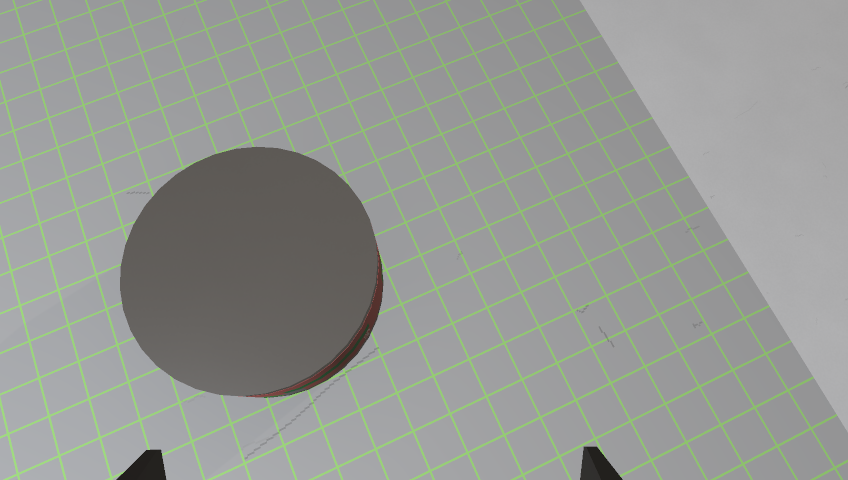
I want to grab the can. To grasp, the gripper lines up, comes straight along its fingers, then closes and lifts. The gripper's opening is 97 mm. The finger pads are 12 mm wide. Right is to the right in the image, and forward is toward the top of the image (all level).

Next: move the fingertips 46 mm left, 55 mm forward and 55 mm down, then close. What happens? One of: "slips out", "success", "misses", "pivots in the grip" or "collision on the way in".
success
